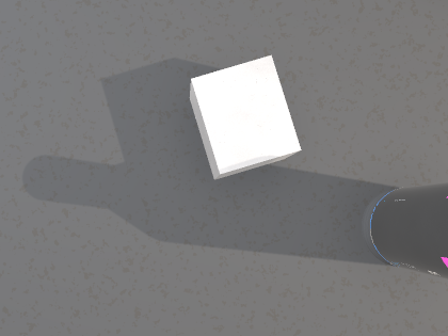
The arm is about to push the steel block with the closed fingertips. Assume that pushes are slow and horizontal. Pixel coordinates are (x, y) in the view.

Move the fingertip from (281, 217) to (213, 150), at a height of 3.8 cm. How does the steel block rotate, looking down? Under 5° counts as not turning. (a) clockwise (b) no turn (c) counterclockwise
a
